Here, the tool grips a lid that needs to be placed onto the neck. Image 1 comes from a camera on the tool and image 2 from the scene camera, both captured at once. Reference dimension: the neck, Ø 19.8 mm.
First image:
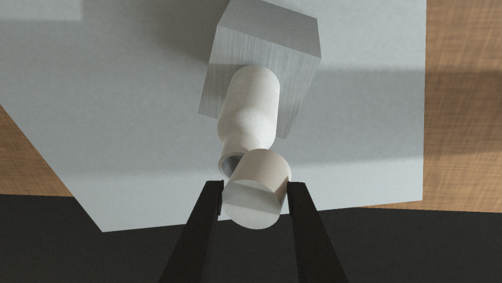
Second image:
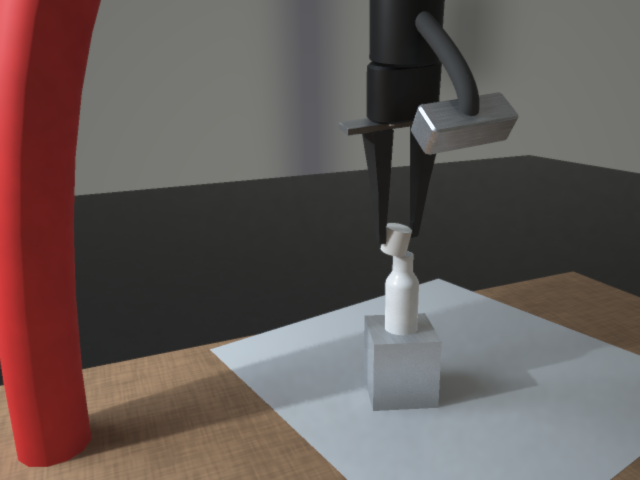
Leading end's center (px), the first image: (264, 171)

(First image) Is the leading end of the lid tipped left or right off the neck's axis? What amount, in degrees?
10° right
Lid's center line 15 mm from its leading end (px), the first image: (256, 191)
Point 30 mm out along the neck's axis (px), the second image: (404, 224)
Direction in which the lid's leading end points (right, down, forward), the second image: [-0.18, 0.92, 0.36]

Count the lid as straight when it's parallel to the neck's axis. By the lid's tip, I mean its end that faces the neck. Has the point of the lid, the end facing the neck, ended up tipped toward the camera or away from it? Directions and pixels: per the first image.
Away from it

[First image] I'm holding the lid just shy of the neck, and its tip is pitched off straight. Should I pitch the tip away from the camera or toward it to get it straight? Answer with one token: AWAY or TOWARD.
TOWARD

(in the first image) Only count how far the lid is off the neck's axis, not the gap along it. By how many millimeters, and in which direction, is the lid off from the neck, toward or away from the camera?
5.6 mm toward the camera

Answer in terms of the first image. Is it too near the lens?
Yes
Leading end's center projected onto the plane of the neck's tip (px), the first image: (265, 164)
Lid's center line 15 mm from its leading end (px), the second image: (396, 237)
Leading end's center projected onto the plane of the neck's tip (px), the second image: (393, 256)
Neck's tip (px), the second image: (403, 253)
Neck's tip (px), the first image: (238, 168)
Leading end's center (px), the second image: (393, 251)

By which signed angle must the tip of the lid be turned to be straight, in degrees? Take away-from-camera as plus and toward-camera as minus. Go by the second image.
-3°

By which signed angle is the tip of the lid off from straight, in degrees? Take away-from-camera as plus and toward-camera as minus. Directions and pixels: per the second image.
+3°

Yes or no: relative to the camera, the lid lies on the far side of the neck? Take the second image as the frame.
No

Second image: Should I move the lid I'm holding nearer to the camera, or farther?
I should move it farther.
